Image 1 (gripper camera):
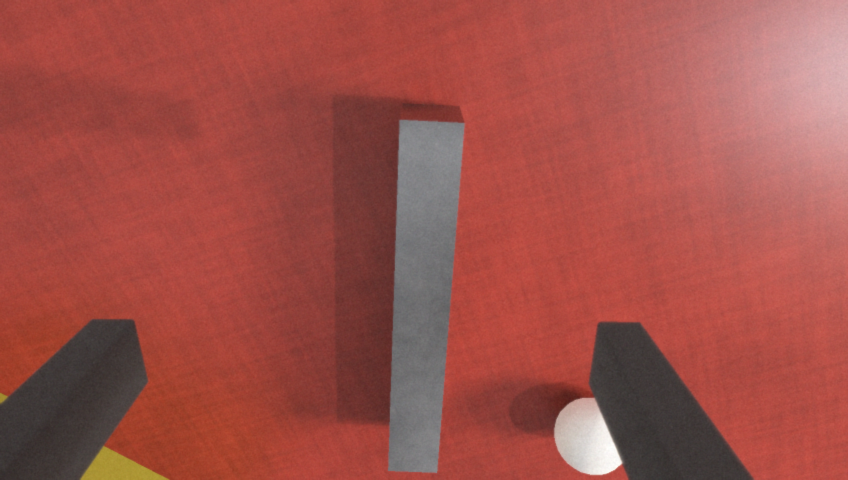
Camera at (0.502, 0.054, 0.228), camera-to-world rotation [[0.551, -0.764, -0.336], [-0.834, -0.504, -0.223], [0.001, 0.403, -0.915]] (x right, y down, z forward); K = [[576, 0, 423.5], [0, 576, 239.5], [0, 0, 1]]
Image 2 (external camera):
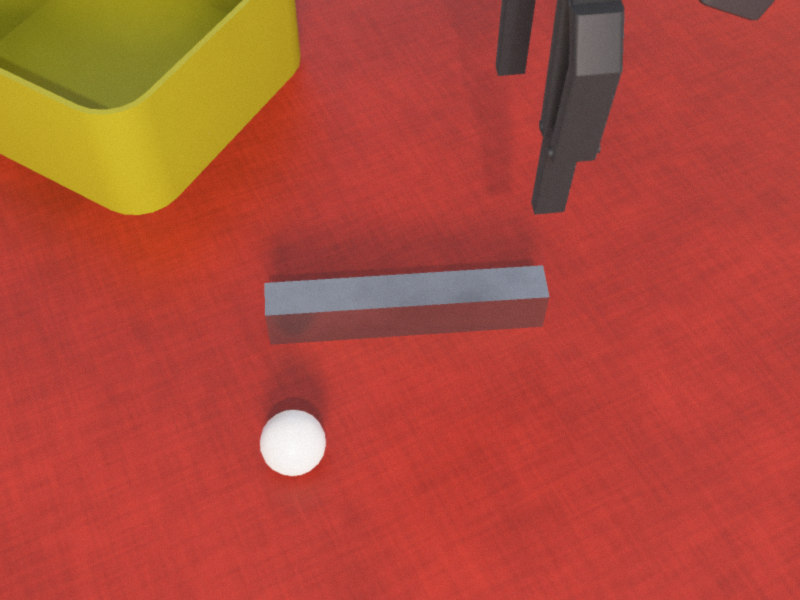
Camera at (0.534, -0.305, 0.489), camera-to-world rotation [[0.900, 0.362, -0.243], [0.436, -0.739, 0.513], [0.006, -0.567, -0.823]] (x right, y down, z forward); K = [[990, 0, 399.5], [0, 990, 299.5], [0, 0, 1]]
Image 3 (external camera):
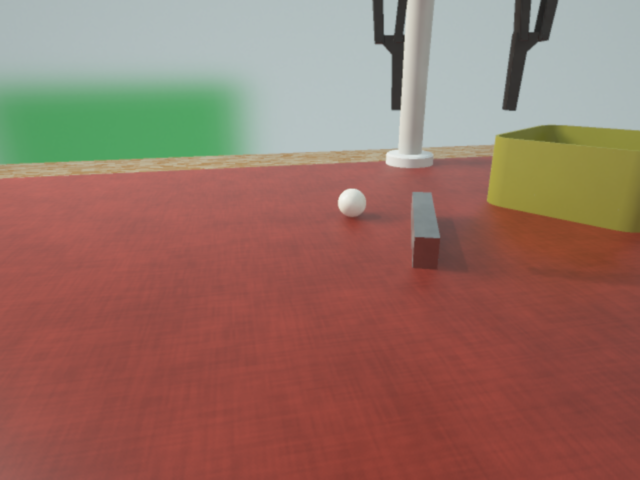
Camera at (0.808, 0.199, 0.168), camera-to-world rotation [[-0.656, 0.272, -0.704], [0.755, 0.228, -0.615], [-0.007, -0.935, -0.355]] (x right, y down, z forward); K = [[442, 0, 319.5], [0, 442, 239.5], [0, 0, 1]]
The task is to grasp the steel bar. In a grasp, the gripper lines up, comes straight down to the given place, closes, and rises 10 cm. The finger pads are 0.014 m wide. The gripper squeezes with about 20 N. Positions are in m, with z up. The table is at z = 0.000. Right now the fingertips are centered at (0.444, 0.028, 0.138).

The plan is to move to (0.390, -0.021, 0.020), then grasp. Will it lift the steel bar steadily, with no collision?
Yes.

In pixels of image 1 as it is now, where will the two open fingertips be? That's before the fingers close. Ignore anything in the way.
(326, 332) and (524, 334)

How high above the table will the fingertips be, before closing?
0.020 m

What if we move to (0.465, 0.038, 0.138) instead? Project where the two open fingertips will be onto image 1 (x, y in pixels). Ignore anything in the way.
(137, 243) and (629, 246)

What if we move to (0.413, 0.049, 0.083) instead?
(118, 284) and (414, 285)

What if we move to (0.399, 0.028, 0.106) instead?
(128, 402) and (447, 404)

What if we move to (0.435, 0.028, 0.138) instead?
(123, 385) and (561, 387)

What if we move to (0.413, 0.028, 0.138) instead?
(82, 458) and (493, 460)

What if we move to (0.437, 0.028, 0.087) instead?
(215, 261) and (524, 263)
